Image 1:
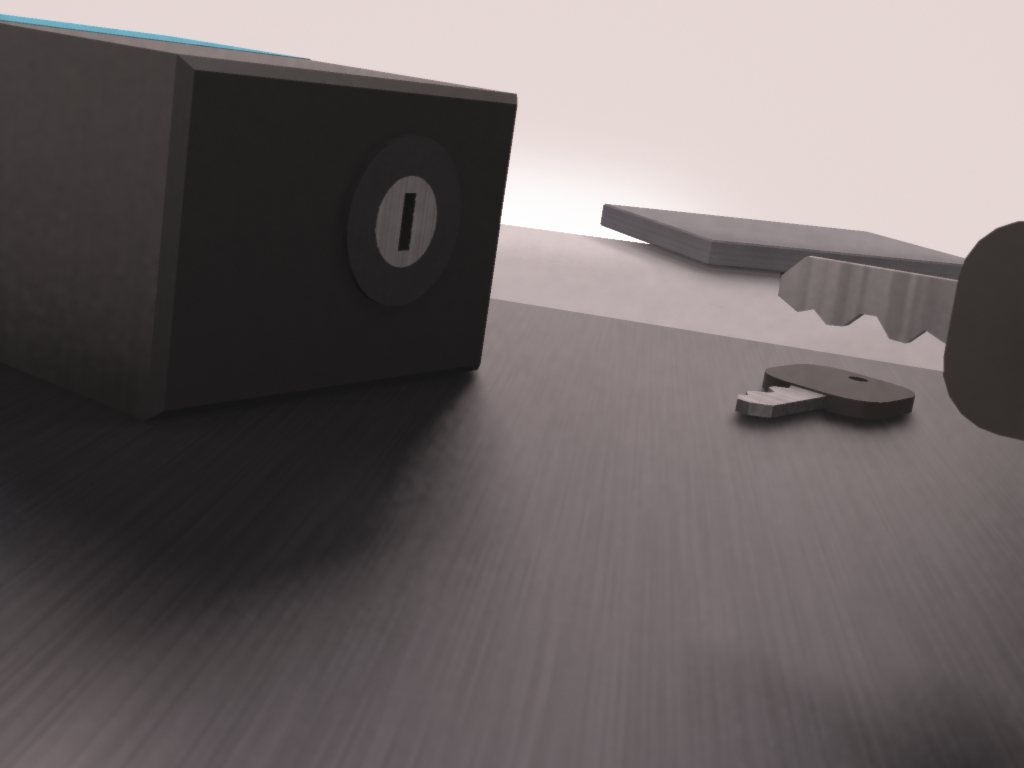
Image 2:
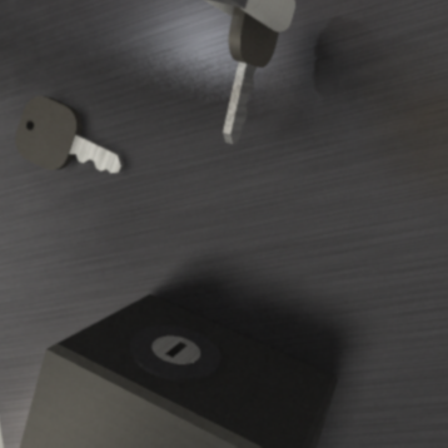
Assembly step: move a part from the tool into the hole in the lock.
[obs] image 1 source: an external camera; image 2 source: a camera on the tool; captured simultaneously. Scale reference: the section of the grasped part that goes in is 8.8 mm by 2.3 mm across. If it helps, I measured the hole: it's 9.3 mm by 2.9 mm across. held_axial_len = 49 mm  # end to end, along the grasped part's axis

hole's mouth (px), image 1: (406,221)
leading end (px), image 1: (782,285)
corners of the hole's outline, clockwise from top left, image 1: (404,192), (416,193), (409,250), (397,250)
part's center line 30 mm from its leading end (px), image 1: (1012,326)
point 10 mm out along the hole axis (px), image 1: (455,233)
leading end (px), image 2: (231,142)
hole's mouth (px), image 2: (176,349)
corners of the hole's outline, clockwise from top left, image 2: (164,354), (180,341), (188,345), (172,357)
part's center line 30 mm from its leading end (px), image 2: (254,39)
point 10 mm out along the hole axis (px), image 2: (185,319)
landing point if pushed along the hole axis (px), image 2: (170,354)
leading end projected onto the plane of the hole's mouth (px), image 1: (409,199)

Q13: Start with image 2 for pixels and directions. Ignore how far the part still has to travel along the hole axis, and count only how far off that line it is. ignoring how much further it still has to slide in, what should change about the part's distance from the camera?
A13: make it farther

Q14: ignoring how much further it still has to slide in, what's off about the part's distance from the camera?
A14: it's too close

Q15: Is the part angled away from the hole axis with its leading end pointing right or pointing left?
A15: right

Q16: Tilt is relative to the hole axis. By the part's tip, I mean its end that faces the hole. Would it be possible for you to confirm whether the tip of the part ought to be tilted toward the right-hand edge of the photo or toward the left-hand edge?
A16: It ought to be tilted toward the left-hand edge.

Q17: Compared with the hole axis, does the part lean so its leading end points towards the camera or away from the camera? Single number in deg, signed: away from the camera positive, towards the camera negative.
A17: 1

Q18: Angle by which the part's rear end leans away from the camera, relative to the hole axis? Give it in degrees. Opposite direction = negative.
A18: -1

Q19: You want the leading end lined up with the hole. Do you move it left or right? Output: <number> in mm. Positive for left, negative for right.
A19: -1.3

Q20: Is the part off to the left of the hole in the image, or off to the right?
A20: It's off to the left.

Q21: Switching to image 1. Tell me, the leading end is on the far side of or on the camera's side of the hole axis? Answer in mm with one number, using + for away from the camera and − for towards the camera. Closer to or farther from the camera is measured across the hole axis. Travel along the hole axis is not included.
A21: -0.5
